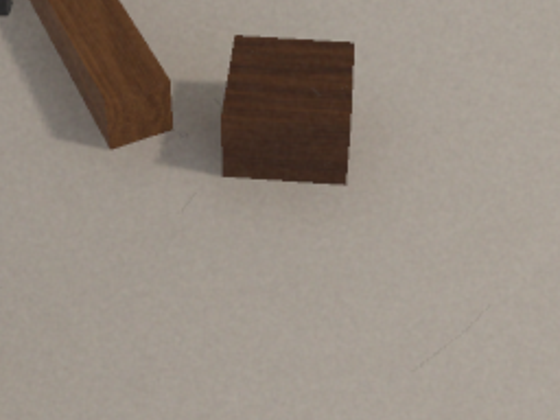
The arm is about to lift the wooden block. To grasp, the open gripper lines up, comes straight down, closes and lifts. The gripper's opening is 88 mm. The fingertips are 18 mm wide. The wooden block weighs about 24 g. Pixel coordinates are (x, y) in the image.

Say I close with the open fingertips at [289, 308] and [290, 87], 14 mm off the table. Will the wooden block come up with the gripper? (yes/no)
no
